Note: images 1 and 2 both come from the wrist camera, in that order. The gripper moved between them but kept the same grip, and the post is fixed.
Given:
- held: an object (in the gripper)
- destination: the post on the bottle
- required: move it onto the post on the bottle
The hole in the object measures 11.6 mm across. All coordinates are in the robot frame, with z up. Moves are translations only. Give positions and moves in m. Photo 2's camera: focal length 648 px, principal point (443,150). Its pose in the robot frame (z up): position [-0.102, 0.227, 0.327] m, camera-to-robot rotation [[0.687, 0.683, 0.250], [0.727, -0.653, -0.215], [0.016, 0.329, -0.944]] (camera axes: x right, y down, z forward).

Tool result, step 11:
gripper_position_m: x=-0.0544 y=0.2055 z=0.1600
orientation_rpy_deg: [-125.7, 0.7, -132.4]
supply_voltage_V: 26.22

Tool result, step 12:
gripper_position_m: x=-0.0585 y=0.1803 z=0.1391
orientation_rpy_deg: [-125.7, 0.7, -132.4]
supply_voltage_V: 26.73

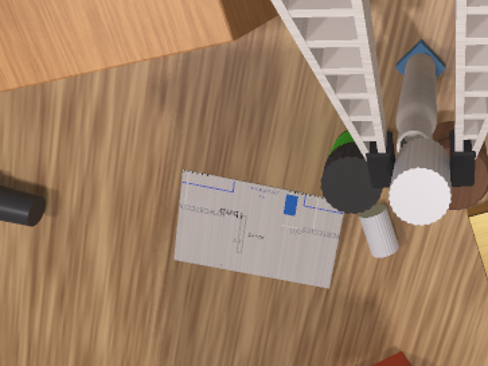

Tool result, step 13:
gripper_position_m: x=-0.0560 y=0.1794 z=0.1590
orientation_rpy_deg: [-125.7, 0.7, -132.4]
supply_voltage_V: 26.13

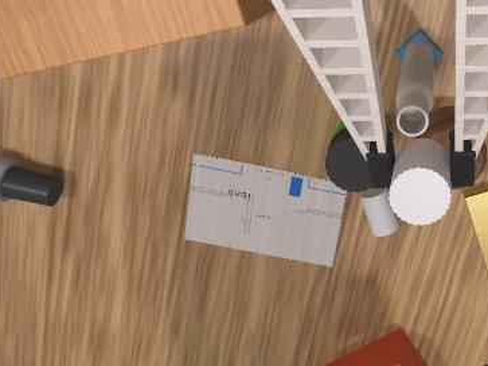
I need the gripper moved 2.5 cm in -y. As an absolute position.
x=-0.0560 y=0.1544 z=0.1590
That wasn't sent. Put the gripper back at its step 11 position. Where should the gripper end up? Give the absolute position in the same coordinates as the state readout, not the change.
x=-0.0544 y=0.2055 z=0.1600
